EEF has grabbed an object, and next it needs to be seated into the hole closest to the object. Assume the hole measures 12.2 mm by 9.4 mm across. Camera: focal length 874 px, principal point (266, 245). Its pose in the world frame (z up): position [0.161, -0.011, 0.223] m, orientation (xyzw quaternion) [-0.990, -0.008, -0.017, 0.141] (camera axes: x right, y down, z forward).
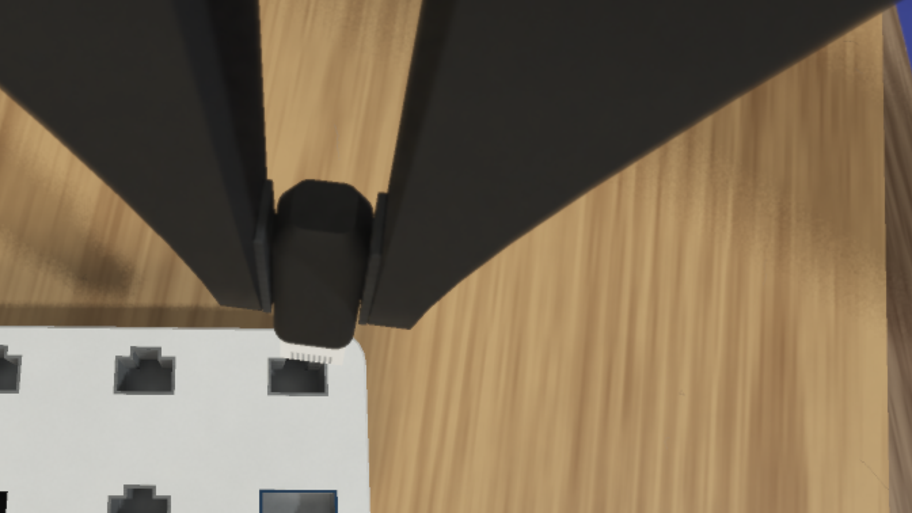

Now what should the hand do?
Tilt the object's tail end 3° to the right and 11° toward the bottom of the picture, pivoting on its lower end. Turn it 8° anticlockwise, as seen from its tail end. Move the object 1.0 mm toward the bottom of the picture. Then slide it straight in.
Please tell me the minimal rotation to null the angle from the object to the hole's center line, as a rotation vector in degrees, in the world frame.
[11, 3, 0]
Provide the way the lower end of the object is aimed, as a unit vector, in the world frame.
[0.06, -0.19, -0.98]
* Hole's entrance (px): (297, 376)
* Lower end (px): (313, 345)
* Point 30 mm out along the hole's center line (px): (308, 355)
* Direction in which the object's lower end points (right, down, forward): [0.02, 0.46, 0.89]
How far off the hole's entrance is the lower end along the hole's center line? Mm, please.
Unclear when looking along the axis: roughly 28 to 49 mm. A side view would settle it.
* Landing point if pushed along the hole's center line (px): (299, 372)
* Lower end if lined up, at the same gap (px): (311, 350)
